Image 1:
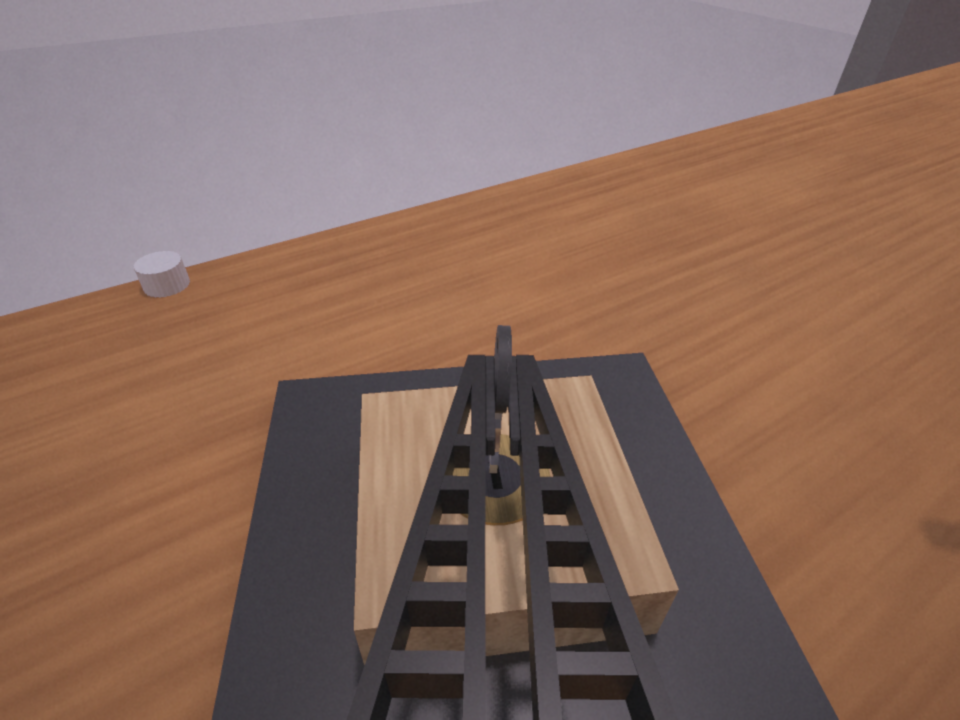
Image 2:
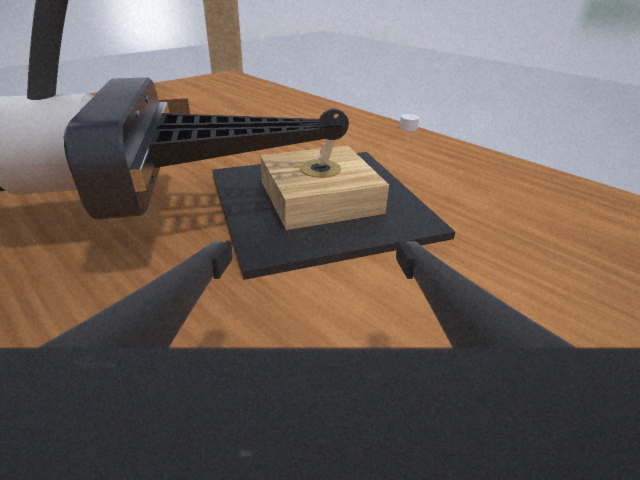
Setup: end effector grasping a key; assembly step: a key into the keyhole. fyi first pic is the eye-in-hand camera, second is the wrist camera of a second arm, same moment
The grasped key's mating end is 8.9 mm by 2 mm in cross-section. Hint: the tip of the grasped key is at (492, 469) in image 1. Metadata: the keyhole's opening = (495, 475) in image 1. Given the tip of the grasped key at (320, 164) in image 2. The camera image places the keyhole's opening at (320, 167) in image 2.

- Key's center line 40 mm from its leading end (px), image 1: (504, 337)
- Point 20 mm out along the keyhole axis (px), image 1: (498, 426)
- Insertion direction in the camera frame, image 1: [-0.01, 0.75, 0.66]
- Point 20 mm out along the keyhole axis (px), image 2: (321, 141)
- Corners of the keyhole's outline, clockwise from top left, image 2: (313, 167), (326, 166), (327, 167), (315, 168)
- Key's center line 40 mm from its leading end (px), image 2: (337, 112)
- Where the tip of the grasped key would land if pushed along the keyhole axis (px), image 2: (320, 167)
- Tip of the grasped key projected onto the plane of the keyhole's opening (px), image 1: (492, 473)
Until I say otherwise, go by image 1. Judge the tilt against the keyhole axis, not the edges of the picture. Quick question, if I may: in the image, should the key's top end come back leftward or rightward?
It should come back 2° leftward.
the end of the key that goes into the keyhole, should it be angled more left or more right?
right
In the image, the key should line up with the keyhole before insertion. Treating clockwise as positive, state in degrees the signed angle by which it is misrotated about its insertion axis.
+8°
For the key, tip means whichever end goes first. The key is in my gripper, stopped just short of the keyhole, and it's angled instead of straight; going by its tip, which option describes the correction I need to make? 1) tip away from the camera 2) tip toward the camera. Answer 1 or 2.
1
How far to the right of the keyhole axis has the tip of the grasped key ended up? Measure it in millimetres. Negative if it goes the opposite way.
-1
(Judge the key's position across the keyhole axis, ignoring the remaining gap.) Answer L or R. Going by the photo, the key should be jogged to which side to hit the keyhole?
R
